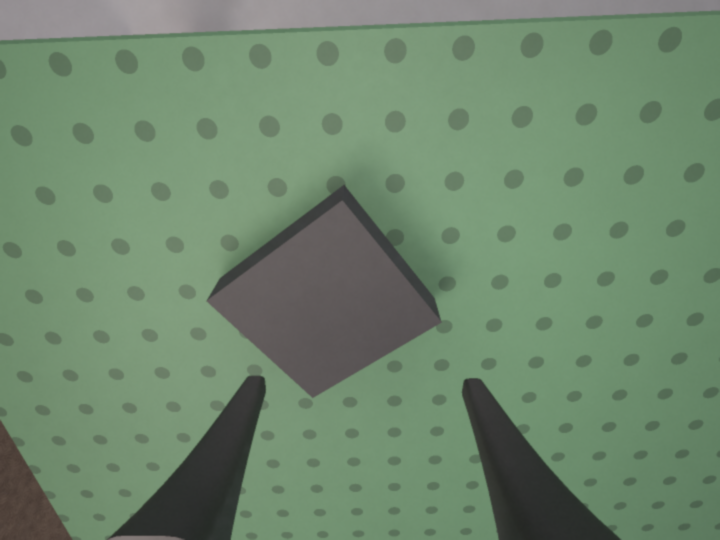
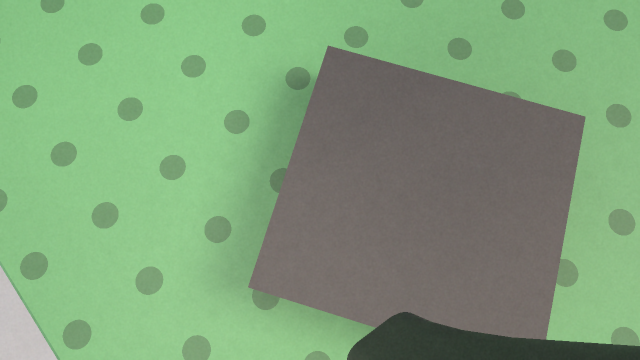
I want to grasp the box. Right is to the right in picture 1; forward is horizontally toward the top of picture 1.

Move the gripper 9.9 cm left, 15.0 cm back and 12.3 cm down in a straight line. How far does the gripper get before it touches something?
All the way
